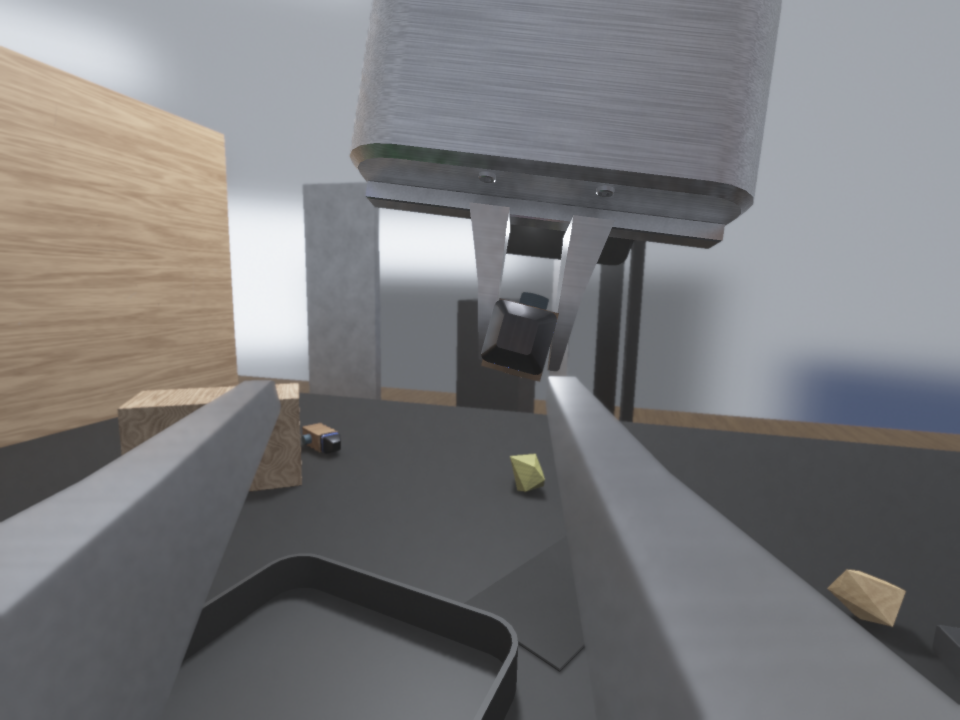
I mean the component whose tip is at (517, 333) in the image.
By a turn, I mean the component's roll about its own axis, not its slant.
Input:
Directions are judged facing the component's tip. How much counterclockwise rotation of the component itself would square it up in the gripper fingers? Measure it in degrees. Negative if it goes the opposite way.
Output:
7
